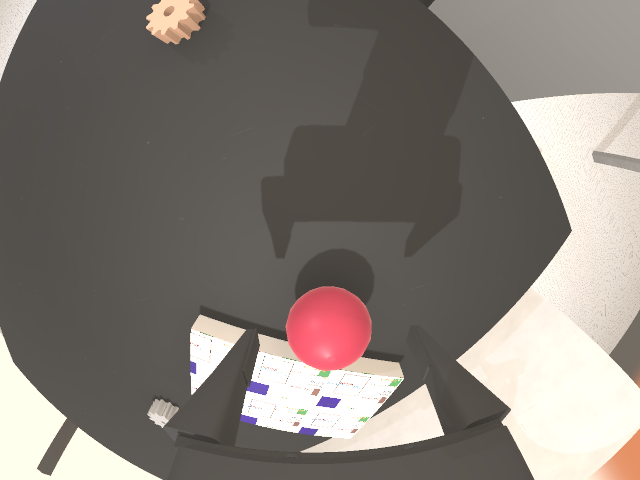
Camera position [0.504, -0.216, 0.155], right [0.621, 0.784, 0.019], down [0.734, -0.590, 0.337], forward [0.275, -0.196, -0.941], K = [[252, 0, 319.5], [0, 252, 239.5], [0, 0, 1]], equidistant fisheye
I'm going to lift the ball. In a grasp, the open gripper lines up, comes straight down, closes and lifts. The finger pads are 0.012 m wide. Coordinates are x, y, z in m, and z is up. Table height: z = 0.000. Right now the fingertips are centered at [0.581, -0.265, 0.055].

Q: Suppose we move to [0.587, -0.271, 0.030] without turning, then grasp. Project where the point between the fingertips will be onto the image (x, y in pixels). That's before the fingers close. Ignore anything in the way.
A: [329, 322]

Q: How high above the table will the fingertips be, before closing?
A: 0.030 m

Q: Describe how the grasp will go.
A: It's held firmly, and lifts cleanly.

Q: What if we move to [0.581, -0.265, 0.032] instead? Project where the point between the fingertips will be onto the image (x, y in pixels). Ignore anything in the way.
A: [332, 312]

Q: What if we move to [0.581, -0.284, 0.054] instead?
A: [306, 353]
